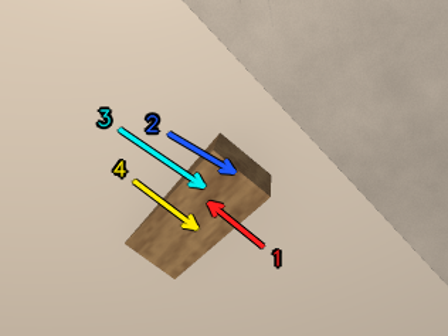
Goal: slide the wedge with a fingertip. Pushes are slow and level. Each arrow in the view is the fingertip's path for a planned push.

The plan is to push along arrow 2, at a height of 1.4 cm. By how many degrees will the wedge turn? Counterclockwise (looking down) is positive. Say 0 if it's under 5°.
-33
